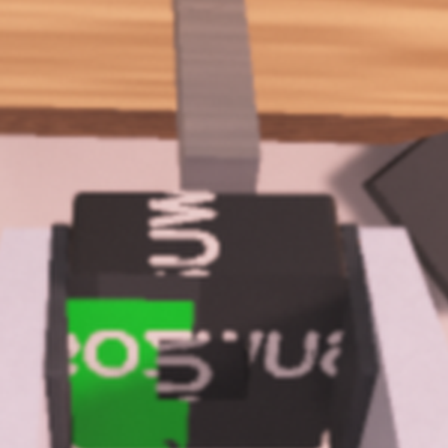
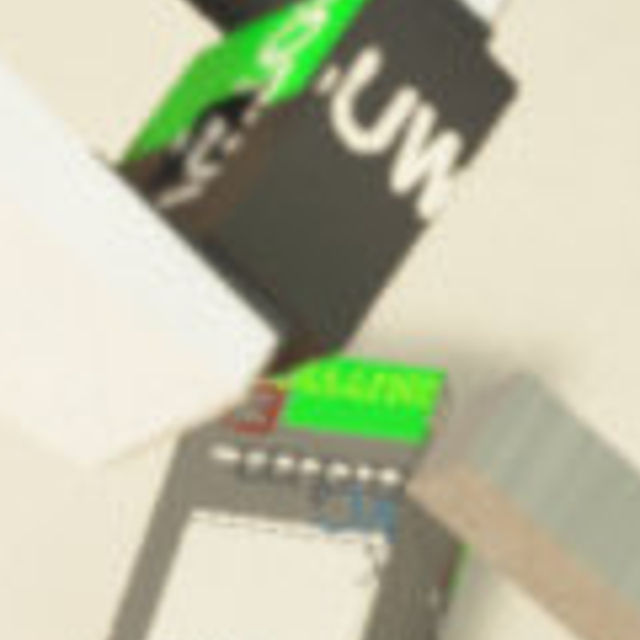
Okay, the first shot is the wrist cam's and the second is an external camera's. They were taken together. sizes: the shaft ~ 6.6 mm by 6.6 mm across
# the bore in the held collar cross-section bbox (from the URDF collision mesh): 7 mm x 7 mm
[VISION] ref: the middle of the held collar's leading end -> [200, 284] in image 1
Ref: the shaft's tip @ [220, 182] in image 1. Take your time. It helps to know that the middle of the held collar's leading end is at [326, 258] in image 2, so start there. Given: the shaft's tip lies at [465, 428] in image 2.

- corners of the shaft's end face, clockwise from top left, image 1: [184, 155], [261, 157], [253, 209], [179, 207]
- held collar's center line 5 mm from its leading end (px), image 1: [201, 329]
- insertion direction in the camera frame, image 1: [0.00, -0.70, 0.71]
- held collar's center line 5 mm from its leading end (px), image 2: [263, 192]
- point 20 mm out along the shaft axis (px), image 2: [186, 179]
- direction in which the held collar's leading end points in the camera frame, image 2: [0.65, 0.71, 0.25]
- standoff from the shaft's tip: 0.011 m
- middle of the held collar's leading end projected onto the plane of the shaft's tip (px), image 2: [483, 398]
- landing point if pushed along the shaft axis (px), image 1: [195, 183]

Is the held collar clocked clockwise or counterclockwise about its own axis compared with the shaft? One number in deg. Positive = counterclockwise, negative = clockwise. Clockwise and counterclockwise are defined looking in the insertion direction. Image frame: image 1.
2

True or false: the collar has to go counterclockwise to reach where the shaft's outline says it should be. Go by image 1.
False.

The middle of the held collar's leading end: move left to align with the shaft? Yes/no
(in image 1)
no

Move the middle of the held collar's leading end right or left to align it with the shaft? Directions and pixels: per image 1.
right

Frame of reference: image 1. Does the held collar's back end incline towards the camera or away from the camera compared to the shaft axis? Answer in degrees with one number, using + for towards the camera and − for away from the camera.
6

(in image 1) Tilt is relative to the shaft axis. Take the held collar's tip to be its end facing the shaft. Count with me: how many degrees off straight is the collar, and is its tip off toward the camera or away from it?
6 degrees, away from the camera.

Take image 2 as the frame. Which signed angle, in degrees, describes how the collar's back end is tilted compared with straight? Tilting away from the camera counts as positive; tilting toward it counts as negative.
-5°

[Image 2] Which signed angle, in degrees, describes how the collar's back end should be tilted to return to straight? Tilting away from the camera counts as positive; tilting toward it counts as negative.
+5°
